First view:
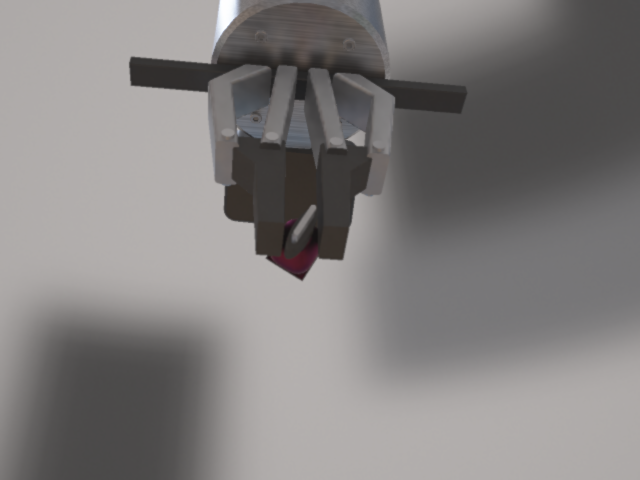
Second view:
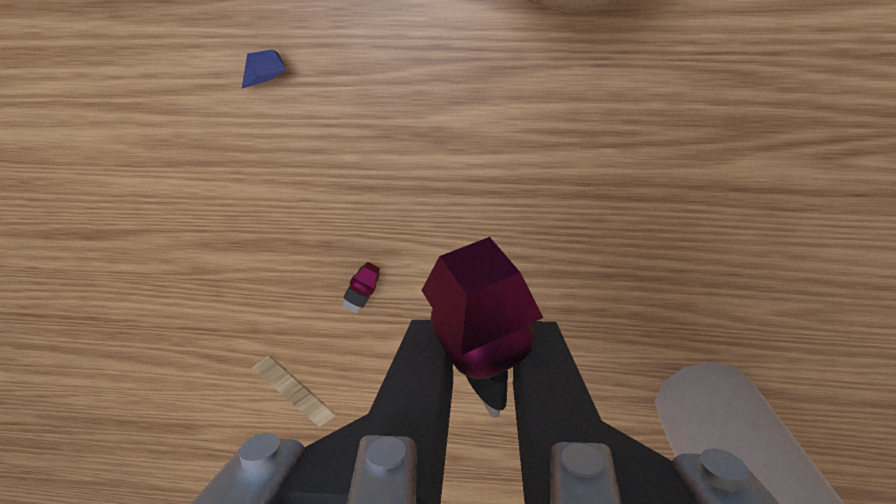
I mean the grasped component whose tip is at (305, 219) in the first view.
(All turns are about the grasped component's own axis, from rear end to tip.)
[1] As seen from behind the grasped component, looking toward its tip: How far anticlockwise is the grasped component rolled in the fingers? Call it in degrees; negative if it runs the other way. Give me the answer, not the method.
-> 29.3
